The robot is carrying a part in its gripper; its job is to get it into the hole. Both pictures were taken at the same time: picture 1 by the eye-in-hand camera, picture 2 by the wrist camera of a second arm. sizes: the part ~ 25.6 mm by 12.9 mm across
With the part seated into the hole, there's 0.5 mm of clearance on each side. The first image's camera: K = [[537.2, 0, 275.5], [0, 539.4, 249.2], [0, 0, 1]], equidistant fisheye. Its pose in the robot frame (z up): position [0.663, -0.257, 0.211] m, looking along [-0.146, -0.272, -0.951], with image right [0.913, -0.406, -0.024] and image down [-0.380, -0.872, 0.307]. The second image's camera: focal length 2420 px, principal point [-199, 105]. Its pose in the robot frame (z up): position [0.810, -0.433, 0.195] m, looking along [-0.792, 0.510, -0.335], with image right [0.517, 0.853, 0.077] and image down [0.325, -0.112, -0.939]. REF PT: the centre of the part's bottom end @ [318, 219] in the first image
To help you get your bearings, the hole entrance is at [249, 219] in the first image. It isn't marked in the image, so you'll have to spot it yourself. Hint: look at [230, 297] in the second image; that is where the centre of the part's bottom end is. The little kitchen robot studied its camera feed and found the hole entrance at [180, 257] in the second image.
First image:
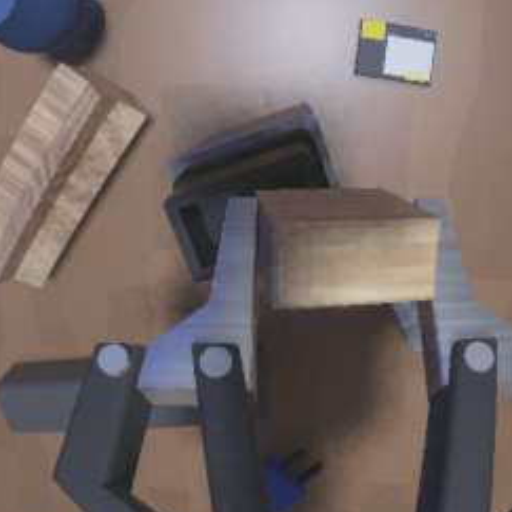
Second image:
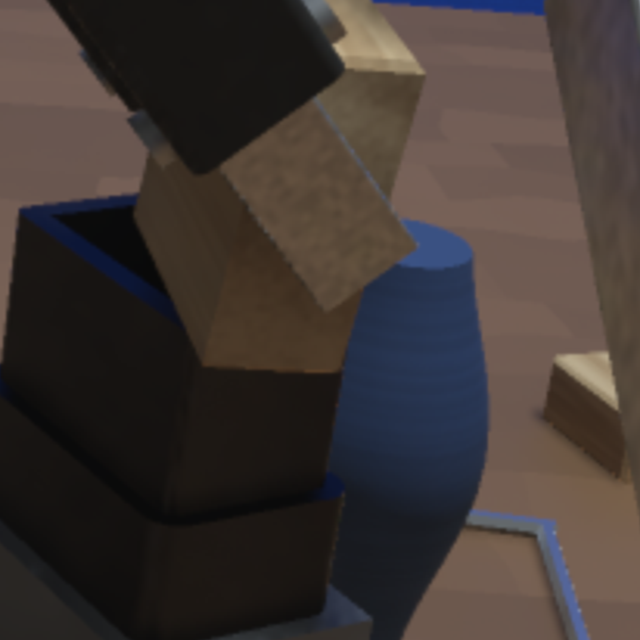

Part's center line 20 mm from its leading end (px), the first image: [341, 245]
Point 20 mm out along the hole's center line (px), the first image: [240, 249]
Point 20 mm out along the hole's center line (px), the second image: [207, 67]
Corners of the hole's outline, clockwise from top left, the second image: [50, 215], [162, 201], [319, 303], [200, 320]
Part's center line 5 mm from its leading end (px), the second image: [241, 252]
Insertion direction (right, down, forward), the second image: [-0.08, 0.94, 0.33]
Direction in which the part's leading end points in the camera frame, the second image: [-0.14, 0.88, 0.46]
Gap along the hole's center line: 2.1 mm
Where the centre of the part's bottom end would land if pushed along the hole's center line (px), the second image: [226, 317]
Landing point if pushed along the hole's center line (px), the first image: [317, 217]

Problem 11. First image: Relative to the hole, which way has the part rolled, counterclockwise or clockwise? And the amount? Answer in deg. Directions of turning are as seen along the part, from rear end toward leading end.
18.6° clockwise

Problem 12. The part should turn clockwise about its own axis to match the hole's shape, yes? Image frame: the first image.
No

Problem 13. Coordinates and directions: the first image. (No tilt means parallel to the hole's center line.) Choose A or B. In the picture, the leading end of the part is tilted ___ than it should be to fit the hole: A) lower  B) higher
A

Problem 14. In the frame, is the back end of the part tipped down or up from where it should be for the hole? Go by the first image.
up

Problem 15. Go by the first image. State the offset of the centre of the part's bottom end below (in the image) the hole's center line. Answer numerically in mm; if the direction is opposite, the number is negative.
-0.6

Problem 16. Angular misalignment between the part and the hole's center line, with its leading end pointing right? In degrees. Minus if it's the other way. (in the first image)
-8.2

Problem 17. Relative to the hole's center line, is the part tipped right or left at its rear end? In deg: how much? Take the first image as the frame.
8.2° right

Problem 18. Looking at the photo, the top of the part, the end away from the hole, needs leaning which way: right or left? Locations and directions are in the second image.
left

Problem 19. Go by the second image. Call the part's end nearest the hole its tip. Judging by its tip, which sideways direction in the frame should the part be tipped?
Right
